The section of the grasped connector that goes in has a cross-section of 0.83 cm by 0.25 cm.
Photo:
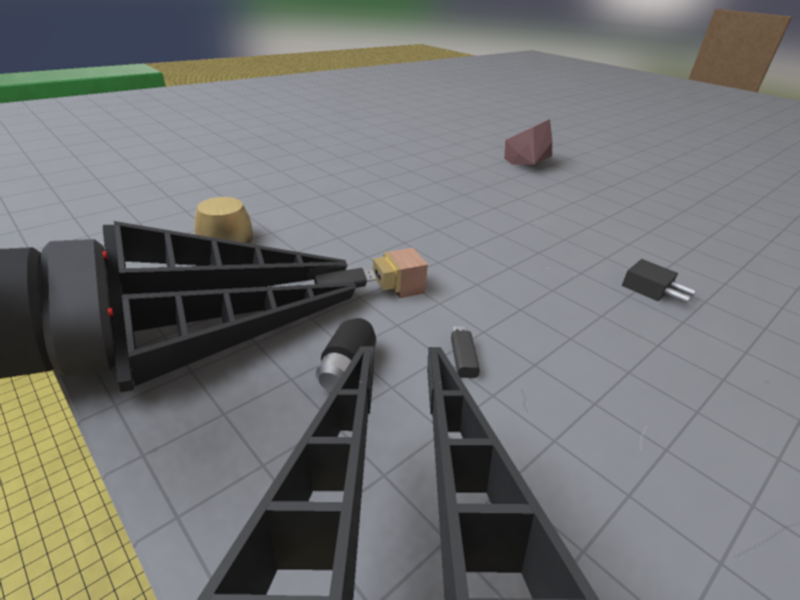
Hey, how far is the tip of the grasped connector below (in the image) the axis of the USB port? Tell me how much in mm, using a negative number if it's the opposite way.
0
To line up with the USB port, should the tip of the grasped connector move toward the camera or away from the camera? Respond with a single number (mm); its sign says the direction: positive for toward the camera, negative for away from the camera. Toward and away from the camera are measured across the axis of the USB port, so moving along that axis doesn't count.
0
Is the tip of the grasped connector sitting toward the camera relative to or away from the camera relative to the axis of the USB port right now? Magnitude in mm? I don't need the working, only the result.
0 mm
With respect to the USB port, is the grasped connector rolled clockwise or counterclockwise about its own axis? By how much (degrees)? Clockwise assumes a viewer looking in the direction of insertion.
Hard to tell from this view: somewhere between 33° clockwise and 4° counterclockwise. I'd look again from closer, or from another side.
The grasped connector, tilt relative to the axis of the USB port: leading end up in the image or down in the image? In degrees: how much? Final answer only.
0°
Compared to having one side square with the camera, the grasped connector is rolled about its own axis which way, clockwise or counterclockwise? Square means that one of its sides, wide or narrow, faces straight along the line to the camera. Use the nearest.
counterclockwise
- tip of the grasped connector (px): (374, 275)
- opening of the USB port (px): (377, 274)
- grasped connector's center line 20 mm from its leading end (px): (344, 280)
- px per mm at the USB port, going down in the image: 1.6
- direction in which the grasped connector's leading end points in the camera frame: [0.92, -0.18, 0.35]
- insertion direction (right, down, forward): [0.92, -0.19, 0.35]
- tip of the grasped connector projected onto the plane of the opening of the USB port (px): (377, 274)
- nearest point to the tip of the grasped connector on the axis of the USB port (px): (374, 275)
